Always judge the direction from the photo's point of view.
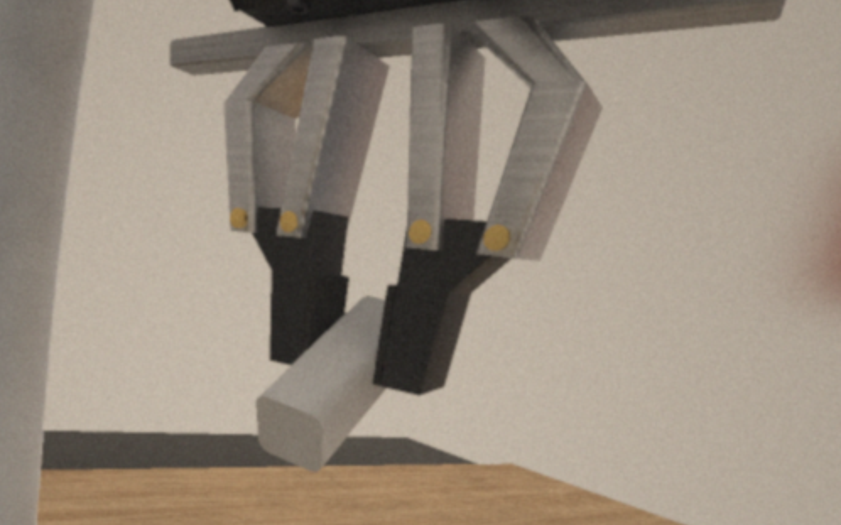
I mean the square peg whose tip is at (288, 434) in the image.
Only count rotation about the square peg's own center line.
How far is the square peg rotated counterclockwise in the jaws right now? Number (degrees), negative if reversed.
-9
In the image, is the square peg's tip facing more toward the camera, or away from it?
toward
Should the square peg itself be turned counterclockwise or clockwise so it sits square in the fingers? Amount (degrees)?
9° counterclockwise
